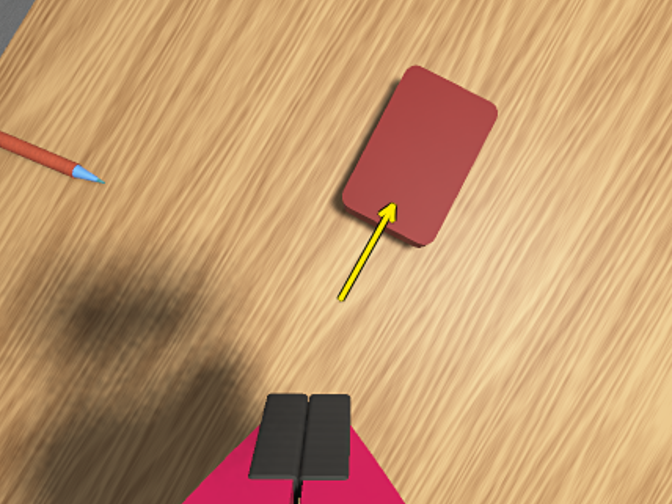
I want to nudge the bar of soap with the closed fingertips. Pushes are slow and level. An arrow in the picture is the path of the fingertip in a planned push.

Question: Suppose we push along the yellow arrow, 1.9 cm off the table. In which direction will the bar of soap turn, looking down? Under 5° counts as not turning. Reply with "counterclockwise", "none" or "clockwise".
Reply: none
